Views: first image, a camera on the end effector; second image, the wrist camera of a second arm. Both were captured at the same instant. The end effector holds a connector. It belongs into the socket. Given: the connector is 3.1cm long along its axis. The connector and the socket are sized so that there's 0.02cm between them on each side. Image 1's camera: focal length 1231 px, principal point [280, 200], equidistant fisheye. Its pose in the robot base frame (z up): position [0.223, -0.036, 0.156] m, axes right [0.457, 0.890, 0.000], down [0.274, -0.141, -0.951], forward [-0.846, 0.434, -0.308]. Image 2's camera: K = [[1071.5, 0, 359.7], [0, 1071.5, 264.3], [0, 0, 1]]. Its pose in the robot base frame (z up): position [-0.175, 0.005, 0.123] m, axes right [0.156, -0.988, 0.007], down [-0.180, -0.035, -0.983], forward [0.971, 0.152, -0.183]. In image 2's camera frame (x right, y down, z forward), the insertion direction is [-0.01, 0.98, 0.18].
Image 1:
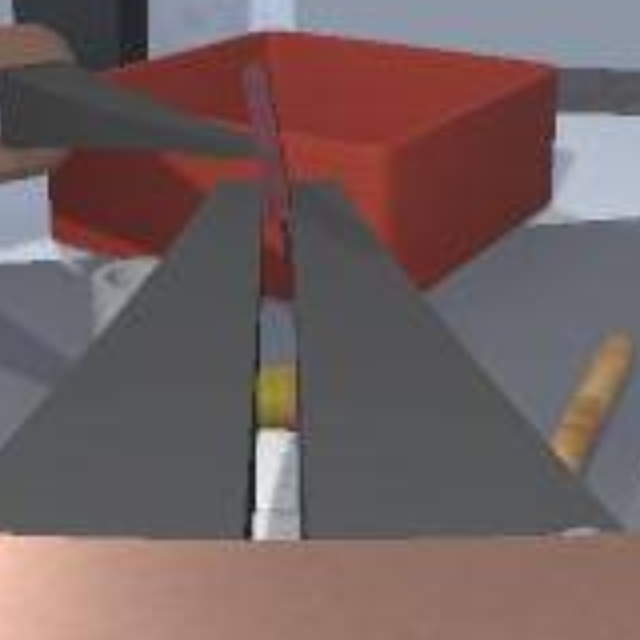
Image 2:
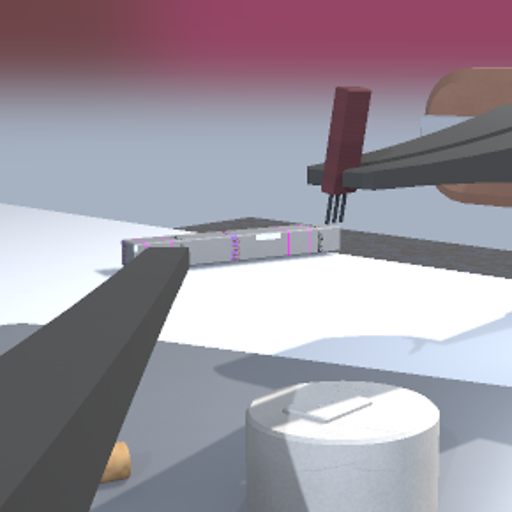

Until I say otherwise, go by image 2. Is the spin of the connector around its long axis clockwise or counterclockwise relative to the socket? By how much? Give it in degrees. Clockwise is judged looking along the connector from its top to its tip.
Unclear from this view: somewhere between 5.0° clockwise and 27.0° counterclockwise. I'd look again from closer, or from another side.

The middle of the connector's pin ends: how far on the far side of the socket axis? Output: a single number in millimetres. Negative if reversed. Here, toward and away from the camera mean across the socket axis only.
2.2

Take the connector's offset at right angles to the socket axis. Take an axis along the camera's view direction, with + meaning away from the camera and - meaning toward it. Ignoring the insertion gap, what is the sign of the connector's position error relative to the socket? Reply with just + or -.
+

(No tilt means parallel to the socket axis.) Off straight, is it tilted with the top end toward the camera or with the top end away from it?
Top toward

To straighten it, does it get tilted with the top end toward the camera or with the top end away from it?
Top away
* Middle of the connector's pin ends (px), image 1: [289, 256]
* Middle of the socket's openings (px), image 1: [287, 477]
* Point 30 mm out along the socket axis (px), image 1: [287, 319]
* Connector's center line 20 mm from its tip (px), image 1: [267, 135]
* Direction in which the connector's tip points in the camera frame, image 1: [0.17, 0.93, 0.31]
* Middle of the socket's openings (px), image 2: [327, 403]
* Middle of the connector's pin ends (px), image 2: [333, 223]
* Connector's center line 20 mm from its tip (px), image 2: [346, 136]
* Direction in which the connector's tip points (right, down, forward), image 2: [-0.15, 0.95, 0.27]
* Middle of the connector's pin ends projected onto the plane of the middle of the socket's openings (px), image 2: [333, 400]
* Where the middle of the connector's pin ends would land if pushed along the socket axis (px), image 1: [288, 485]

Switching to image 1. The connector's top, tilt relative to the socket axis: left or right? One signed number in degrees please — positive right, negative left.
-9.8

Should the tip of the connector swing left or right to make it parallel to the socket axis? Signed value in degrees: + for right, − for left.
-9.8
